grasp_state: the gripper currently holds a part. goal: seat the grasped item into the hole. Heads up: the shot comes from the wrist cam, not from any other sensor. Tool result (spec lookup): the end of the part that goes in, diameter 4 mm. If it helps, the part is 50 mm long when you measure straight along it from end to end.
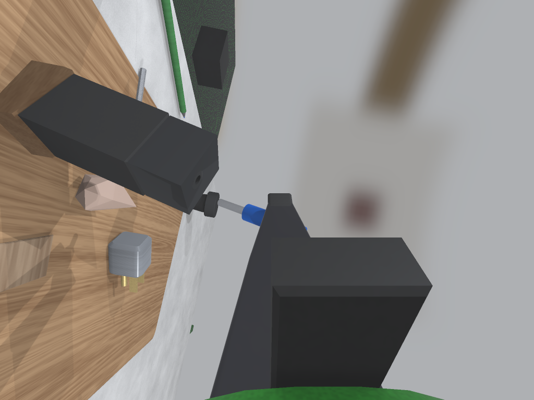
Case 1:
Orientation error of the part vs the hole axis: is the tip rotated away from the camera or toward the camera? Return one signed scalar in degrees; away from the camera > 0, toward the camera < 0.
+21
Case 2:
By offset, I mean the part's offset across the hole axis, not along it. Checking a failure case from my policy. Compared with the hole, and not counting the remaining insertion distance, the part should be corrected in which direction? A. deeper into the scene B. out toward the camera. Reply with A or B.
B
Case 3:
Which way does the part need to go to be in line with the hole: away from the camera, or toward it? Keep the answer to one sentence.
It needs to go toward the camera.
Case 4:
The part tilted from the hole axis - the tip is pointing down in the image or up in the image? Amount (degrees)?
Down, 3°
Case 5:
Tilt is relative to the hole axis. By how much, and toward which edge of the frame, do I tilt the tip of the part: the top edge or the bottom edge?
3° toward the top edge
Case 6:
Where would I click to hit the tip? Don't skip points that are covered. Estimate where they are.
(219, 202)
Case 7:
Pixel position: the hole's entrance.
(197, 180)
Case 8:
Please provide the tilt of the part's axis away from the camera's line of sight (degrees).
55°
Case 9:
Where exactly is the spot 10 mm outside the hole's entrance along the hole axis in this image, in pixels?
(219, 189)
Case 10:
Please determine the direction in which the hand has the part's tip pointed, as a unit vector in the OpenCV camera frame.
[-0.86, -0.28, 0.43]
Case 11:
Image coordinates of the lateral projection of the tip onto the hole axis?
(206, 183)
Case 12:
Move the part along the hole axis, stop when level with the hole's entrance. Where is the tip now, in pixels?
(212, 199)
